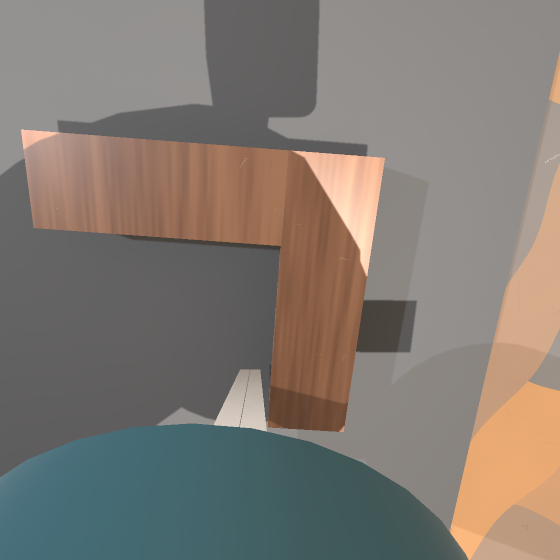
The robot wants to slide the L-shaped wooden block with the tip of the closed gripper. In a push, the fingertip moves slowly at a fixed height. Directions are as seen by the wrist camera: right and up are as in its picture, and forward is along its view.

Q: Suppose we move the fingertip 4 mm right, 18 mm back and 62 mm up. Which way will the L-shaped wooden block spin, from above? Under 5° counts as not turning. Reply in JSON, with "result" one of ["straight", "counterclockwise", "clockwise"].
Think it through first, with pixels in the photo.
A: The push goes from [250, 375] to [259, 189].
In the photo, it goes mostly up.
The center of mass is at [253, 251].
The push's line passes through the center of mass.
Pushing up, through the center of mass, slides it with almost no turn.
Answer: {"result": "straight"}
